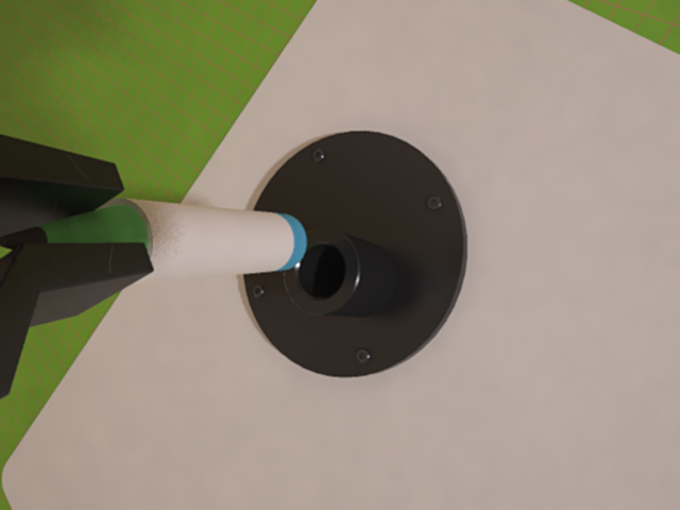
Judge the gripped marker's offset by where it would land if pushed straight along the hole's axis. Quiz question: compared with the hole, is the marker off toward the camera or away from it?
Away from it
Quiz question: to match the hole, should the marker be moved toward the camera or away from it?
Toward it
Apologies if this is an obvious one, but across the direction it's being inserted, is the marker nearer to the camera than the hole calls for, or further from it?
further
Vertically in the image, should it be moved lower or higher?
Lower
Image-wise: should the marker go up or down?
Down
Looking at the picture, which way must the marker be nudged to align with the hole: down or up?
Down
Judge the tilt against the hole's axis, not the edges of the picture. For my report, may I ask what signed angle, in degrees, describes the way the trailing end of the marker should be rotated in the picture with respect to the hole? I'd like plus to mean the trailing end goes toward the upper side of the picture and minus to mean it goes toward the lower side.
+8°
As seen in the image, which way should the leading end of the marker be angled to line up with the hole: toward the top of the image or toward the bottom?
bottom
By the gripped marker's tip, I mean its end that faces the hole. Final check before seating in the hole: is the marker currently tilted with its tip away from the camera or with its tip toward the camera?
It is tilted with its tip 6° away from the camera.
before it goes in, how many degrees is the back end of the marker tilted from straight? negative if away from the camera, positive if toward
+6°
